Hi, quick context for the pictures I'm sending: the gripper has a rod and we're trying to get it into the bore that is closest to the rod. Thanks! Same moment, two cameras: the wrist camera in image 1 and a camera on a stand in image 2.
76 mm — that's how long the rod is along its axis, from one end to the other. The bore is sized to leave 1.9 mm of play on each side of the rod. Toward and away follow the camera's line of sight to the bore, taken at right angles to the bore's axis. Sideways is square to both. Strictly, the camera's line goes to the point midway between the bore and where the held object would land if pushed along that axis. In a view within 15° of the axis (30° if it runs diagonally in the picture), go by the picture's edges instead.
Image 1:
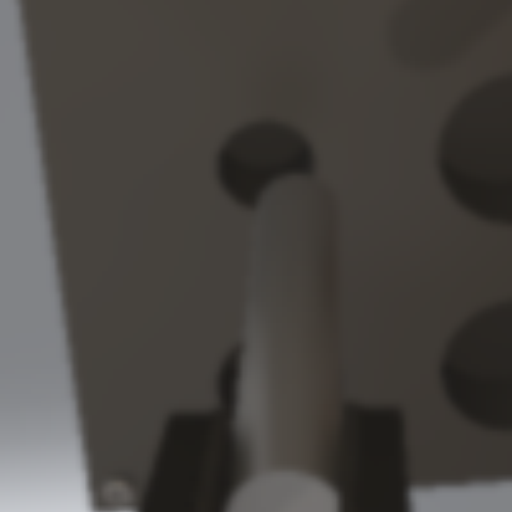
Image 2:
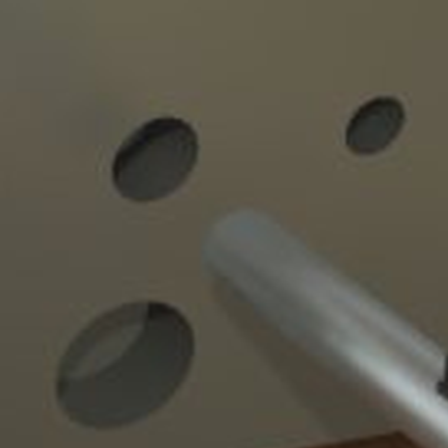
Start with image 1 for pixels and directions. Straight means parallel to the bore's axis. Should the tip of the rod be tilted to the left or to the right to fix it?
The tip should be tilted to the left.
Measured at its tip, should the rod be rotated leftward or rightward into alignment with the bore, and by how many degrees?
Leftward, 3°
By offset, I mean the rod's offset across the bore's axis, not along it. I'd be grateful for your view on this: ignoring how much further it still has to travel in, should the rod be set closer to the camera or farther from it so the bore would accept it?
farther
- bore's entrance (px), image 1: (266, 166)
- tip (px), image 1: (298, 212)
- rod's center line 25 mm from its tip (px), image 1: (294, 291)
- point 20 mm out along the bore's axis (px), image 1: (269, 218)
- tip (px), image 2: (237, 244)
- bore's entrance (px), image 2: (155, 160)
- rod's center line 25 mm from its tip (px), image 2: (318, 308)
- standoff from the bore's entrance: 25 mm
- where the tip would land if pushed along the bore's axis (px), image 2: (166, 180)
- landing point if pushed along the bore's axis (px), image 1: (291, 149)
